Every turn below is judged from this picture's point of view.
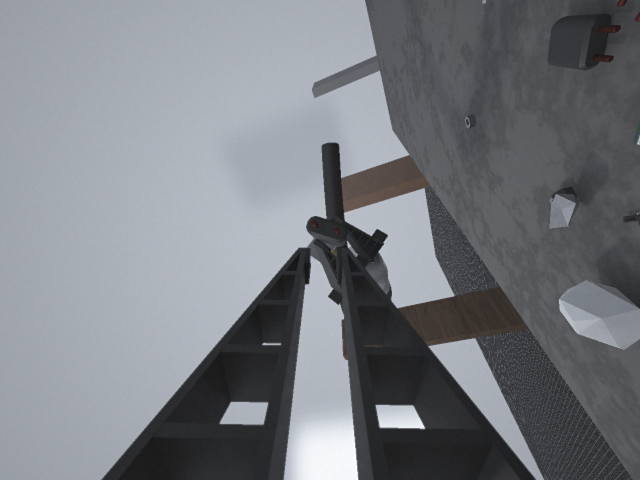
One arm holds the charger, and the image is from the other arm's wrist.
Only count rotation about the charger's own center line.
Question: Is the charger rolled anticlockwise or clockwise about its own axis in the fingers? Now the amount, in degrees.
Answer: anticlockwise, 18 degrees
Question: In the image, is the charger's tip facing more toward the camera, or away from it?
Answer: toward
